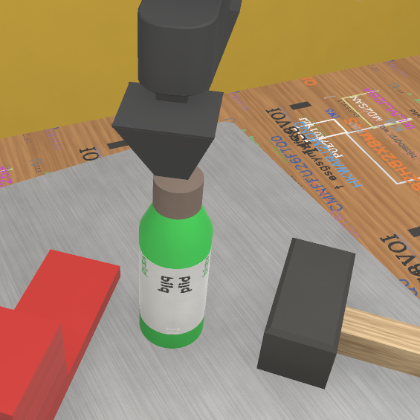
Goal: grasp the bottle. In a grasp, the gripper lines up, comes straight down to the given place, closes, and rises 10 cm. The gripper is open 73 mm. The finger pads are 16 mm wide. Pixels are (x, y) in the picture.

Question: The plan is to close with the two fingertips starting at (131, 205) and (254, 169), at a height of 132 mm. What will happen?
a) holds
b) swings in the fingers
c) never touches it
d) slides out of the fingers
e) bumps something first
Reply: c
